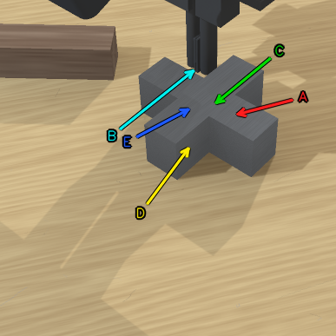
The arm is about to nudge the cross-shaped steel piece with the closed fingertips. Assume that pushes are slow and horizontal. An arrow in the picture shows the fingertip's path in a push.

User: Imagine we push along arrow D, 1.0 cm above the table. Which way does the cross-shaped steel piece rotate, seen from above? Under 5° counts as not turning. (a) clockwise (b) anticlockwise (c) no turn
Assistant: c
